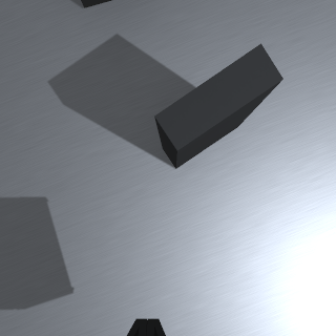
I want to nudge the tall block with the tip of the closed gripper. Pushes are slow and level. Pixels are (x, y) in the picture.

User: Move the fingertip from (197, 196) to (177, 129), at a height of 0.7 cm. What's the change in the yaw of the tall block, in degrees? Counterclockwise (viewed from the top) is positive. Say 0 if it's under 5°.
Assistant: -49
